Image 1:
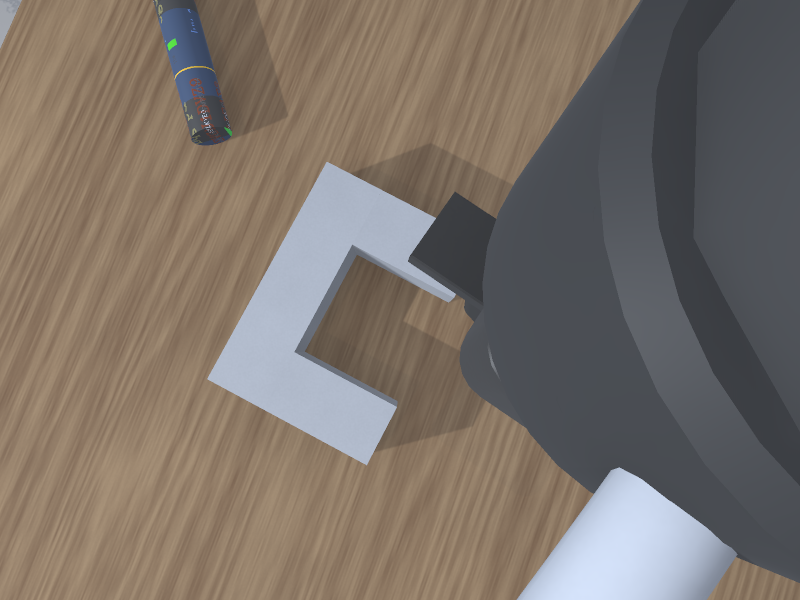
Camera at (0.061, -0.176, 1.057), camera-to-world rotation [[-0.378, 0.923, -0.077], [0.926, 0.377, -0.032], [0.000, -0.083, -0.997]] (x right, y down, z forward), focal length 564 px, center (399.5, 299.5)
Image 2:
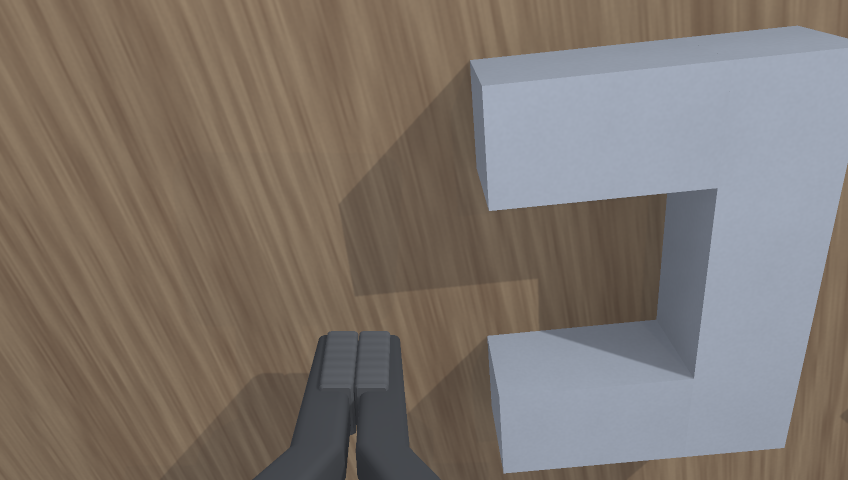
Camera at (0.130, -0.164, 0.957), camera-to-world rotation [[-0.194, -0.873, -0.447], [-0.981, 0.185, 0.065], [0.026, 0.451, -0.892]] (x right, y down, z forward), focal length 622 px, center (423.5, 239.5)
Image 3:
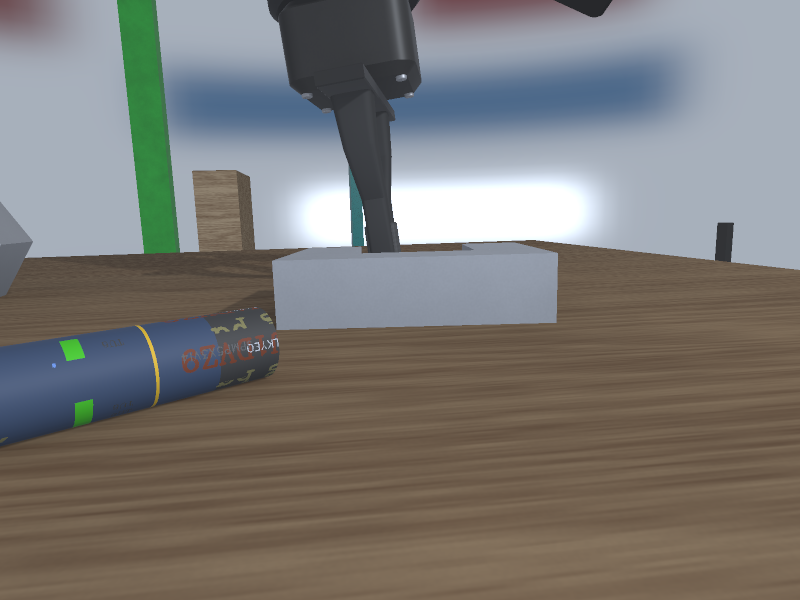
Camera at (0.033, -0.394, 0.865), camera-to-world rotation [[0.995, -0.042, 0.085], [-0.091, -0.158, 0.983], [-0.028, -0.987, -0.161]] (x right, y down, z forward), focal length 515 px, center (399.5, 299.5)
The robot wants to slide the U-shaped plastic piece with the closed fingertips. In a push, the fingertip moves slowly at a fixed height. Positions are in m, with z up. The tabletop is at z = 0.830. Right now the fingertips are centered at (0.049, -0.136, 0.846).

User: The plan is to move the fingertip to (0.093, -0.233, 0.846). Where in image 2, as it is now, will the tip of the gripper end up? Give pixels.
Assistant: (826, 69)

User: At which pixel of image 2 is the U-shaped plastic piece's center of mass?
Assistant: (663, 265)

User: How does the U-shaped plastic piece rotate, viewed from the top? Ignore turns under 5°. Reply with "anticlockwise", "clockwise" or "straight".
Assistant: clockwise
